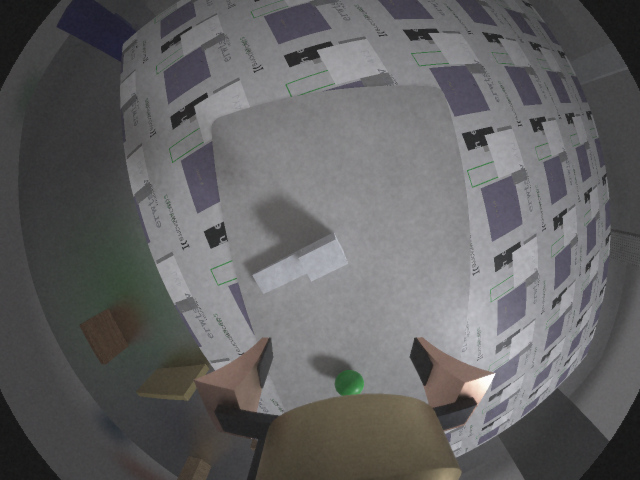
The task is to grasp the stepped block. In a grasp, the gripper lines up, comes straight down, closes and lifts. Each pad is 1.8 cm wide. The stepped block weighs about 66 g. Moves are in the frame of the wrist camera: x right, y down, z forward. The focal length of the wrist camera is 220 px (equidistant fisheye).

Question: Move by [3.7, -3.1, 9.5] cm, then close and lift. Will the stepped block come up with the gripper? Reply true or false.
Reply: false

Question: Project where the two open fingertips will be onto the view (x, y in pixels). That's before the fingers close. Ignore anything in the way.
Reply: [324, 279] and [411, 279]

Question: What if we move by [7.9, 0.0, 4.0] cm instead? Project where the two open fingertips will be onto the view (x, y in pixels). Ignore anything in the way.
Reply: [374, 324] and [466, 316]

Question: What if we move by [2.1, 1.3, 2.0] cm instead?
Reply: [305, 351] and [423, 347]

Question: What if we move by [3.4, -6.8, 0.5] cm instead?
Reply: [323, 247] and [457, 249]

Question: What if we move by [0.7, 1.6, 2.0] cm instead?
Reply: [288, 354] and [408, 353]

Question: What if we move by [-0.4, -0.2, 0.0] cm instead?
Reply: [265, 344] and [406, 345]

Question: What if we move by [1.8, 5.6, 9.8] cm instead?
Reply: [307, 351] and [389, 350]

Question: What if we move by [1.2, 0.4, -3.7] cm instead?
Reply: [281, 385] and [450, 375]

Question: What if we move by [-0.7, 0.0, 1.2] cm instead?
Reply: [266, 339] and [397, 341]
